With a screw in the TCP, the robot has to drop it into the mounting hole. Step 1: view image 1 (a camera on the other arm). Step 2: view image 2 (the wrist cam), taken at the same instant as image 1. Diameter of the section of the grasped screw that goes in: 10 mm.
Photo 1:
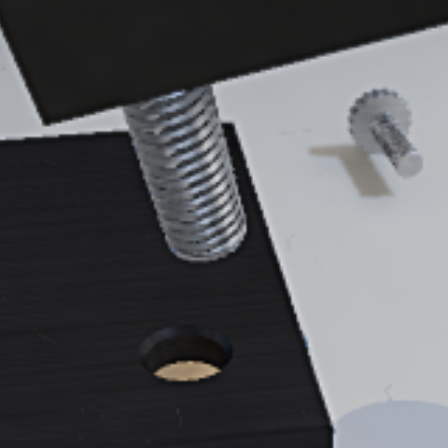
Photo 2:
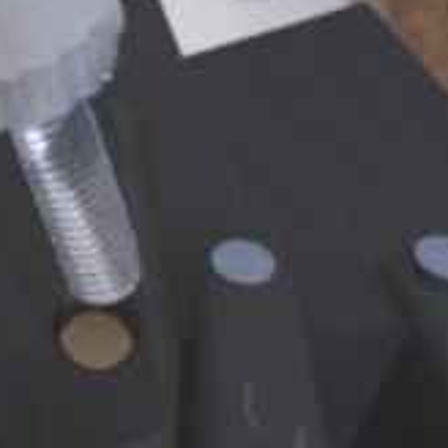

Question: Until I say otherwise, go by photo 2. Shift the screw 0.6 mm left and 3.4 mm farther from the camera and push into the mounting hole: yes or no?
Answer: No. Swing the screw's tail end 17° right and 5° closer to the camera, pivoting on its lower end. Then make that move, and push it straight in.
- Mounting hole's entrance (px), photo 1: (185, 351)
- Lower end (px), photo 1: (207, 234)
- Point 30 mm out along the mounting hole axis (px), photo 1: (173, 136)
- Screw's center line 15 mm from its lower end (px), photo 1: (178, 136)
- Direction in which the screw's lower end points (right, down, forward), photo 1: [0.23, 0.63, 0.74]
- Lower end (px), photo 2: (105, 271)
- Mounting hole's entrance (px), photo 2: (97, 326)
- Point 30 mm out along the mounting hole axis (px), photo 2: (105, 184)
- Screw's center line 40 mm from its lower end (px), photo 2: (17, 27)
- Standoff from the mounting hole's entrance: 17.5 mm
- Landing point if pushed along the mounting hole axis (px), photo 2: (100, 351)
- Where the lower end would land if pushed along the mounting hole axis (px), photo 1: (211, 353)
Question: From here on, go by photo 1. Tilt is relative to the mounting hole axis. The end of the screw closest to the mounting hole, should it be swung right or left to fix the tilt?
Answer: It should be swung left.
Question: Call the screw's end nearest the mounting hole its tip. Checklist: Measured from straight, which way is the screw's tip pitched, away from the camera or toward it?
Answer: The tip is pitched 14° away from the camera.
